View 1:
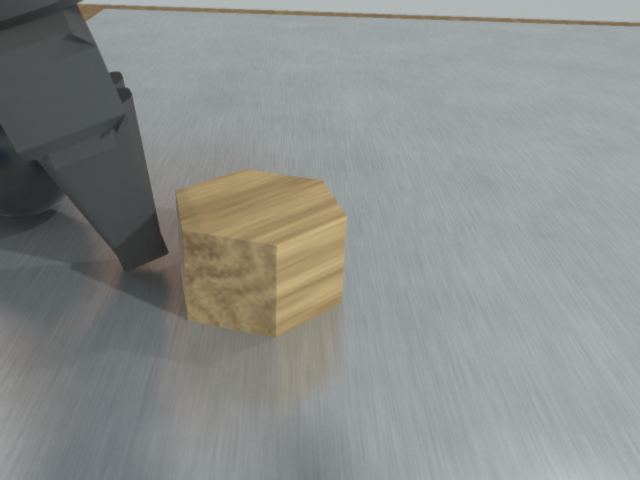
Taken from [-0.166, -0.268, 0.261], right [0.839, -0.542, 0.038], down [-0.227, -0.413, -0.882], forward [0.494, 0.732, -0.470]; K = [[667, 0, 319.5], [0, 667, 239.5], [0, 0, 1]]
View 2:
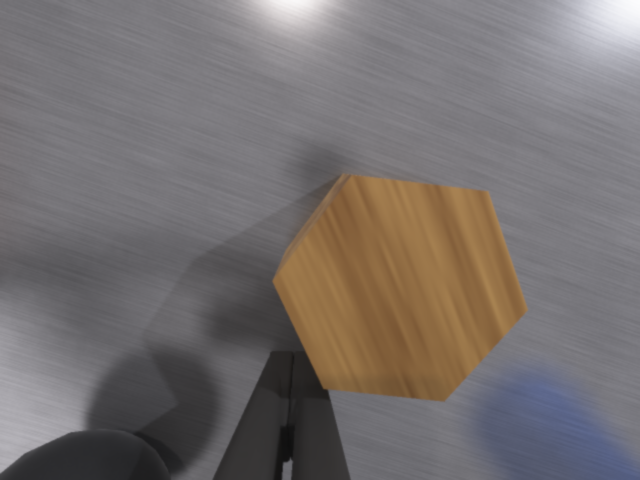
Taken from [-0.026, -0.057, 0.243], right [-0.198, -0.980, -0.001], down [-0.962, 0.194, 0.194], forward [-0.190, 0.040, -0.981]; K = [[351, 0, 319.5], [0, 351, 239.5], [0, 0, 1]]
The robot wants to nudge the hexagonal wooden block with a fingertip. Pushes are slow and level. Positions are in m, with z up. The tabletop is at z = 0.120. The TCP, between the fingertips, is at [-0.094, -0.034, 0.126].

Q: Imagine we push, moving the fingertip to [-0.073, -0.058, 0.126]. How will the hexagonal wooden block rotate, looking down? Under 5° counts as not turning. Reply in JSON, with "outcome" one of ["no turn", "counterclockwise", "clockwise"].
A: {"outcome": "no turn"}

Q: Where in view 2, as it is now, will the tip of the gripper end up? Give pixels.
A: [350, 303]

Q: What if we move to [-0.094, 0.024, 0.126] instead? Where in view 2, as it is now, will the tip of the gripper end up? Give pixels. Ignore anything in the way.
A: [142, 396]

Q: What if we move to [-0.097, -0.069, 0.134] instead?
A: [394, 370]
